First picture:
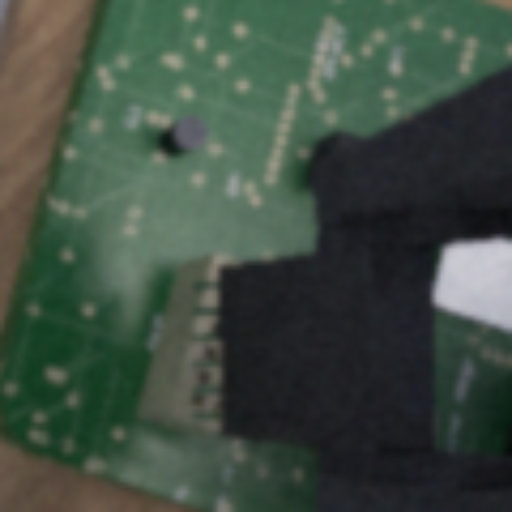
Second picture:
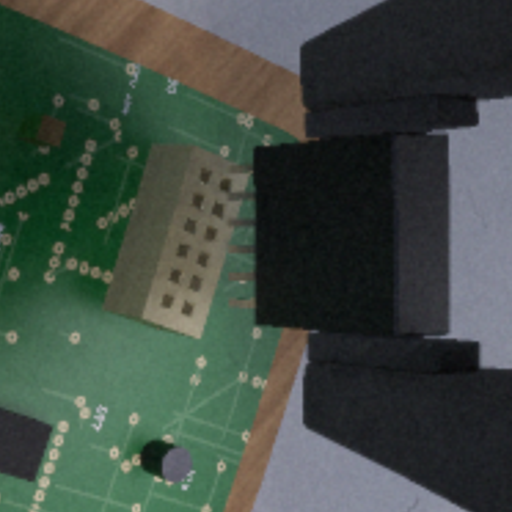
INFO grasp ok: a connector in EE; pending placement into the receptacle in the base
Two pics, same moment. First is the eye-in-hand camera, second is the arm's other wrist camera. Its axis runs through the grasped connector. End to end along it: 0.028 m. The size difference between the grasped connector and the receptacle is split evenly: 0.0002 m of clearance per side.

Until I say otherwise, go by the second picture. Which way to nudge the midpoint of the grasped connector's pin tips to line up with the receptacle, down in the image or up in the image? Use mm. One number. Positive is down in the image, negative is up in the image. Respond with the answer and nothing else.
+1.1
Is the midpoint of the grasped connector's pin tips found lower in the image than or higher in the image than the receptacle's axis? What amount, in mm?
1.1 mm higher
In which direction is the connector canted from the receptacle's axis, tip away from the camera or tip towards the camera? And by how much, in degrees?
4° away
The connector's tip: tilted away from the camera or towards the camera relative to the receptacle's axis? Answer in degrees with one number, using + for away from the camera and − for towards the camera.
+4
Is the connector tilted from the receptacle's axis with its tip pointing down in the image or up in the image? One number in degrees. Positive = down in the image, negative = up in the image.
+4
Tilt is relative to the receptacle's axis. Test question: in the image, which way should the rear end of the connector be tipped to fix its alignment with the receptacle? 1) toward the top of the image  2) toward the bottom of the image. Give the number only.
2
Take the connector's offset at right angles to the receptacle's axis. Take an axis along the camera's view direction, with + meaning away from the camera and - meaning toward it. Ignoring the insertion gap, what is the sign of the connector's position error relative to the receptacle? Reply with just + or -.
+
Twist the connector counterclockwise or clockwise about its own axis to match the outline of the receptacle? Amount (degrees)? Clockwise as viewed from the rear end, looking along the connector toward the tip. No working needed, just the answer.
19° clockwise
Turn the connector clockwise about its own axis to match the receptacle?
Yes
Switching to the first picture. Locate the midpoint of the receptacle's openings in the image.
(226, 344)
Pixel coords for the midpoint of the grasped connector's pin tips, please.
(207, 350)
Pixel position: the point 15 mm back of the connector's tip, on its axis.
(299, 350)
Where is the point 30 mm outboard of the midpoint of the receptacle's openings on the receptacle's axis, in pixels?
(414, 316)
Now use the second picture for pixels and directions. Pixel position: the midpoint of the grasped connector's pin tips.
(242, 236)
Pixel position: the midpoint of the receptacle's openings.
(197, 242)
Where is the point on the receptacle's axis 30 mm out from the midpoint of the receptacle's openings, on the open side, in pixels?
(398, 267)
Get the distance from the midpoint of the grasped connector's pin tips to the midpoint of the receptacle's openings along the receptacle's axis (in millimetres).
2.7
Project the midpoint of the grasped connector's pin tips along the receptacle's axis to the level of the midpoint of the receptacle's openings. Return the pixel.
(226, 234)
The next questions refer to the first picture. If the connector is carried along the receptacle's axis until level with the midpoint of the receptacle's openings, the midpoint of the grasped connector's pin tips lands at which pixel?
(194, 352)
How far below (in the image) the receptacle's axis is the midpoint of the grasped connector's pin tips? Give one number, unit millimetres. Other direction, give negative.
+0.3
